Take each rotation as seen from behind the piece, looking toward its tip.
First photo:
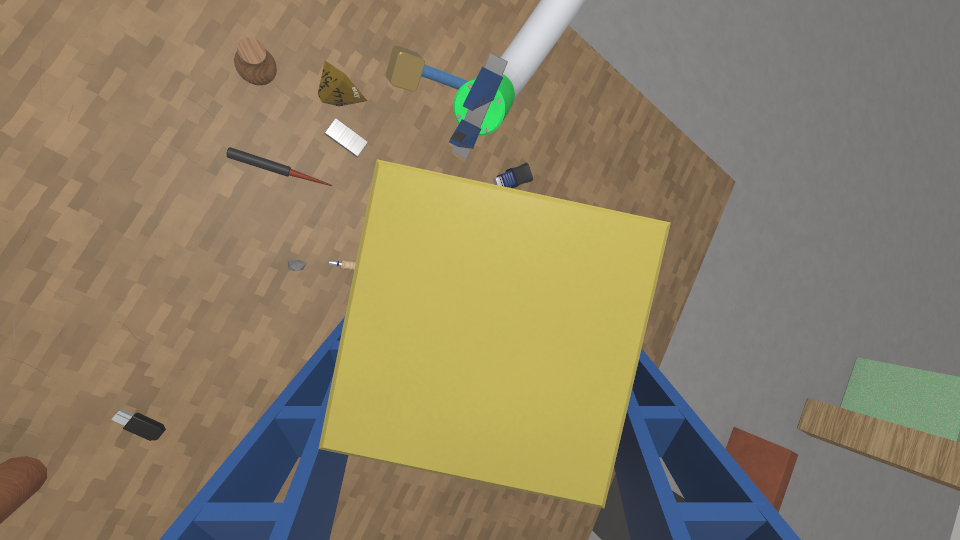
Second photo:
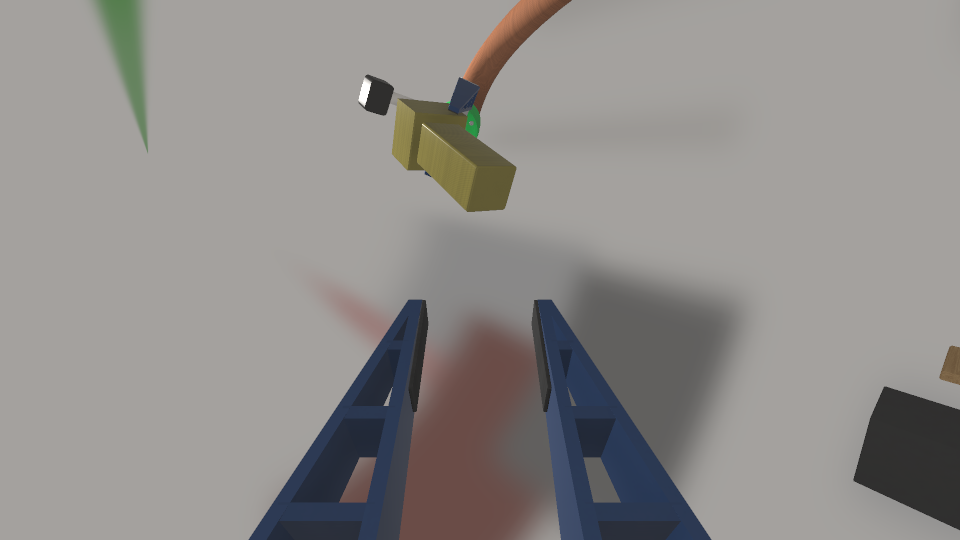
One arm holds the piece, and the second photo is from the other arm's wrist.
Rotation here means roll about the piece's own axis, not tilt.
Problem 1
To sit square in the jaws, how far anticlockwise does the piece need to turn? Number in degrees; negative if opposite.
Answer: 12
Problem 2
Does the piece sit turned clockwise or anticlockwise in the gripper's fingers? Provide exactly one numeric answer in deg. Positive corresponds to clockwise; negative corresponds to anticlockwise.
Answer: 12
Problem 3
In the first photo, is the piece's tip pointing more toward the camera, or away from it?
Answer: Away
